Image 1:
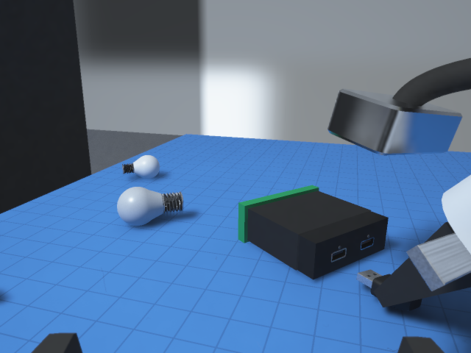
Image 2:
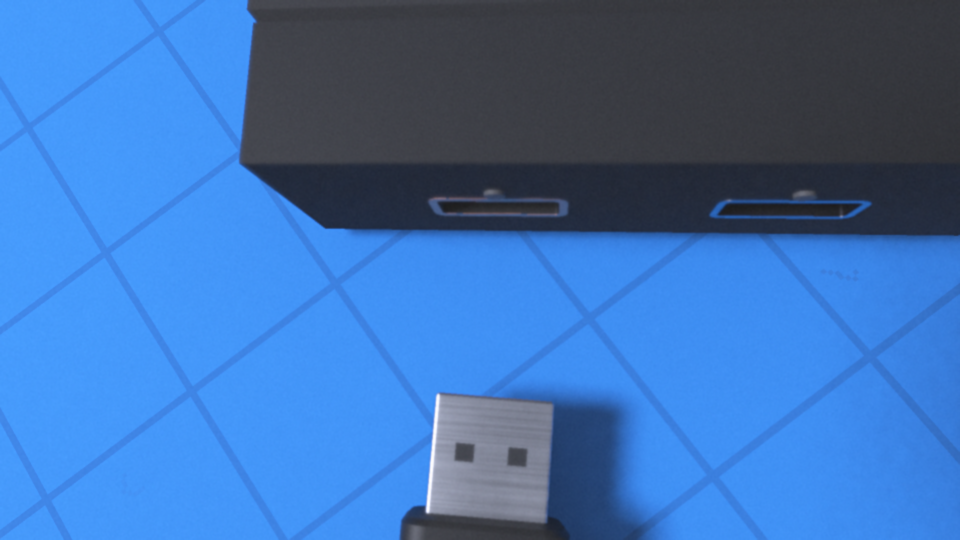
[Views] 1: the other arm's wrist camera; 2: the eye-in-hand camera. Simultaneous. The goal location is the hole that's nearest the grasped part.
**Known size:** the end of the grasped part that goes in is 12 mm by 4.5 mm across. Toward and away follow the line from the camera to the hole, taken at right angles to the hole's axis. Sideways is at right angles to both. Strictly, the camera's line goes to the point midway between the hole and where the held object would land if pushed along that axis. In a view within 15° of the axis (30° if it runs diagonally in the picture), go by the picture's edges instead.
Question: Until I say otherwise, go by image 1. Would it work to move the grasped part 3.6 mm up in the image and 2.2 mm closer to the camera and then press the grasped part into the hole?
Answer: No. Tilt the grasped part's rear end 2° farther from the camera, pivoting on its tip. Twist it 6° counterclockwise, as seen from its rear end. Then make that move, and guide it straight in.

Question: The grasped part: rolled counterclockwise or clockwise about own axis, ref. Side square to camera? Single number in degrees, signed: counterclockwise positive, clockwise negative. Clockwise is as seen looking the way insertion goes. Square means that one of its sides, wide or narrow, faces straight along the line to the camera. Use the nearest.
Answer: +29
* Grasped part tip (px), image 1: [363, 274]
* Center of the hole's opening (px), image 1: [338, 254]
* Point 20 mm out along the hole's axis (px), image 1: [365, 268]
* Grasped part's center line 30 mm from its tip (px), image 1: [408, 299]
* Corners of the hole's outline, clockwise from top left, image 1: [332, 254], [345, 248], [344, 255], [331, 261]
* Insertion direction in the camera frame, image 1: [-0.57, -0.24, 0.78]
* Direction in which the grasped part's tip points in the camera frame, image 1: [-0.54, -0.24, 0.81]
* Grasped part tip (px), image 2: [494, 397]
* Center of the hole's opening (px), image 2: [498, 207]
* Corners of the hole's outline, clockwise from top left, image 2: [435, 200], [559, 201], [559, 214], [443, 213]
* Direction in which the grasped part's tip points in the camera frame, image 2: [0.08, -0.98, 0.18]
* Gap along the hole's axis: 19.3 mm
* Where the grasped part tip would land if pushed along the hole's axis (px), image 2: [500, 217]
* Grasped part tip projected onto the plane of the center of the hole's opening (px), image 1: [338, 260]

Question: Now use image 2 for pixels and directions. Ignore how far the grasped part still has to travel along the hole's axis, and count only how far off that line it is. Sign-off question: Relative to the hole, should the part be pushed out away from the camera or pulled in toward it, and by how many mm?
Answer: In toward the camera, 4.2 mm

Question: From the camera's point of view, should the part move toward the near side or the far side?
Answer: Toward the near side.
